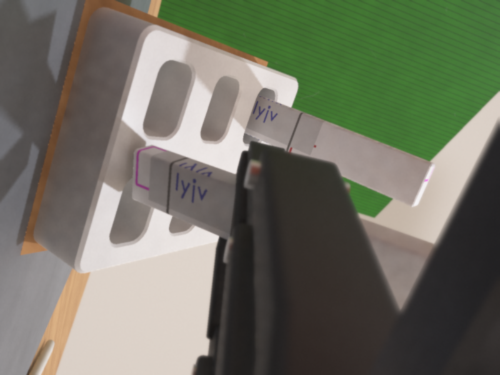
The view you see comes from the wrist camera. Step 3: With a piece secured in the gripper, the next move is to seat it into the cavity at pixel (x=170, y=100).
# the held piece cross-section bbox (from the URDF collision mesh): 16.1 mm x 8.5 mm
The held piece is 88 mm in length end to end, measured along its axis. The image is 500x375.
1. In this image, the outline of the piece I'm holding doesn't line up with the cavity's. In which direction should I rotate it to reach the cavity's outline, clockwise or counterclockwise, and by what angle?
Clockwise, 13°.

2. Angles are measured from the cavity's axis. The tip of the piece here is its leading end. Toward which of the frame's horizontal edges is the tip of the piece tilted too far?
Toward the bottom edge

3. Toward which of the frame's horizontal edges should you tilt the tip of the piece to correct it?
Toward the top edge

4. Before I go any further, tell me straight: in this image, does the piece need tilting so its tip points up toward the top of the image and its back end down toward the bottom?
Yes

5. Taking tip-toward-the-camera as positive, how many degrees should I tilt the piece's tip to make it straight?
2 degrees

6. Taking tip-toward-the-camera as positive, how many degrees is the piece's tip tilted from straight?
-2 degrees

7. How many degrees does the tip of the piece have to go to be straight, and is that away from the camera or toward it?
2°, toward the camera

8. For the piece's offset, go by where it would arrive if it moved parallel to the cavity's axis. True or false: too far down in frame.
True

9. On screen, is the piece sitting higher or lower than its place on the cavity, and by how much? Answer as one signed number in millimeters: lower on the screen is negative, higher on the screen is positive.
-23 mm
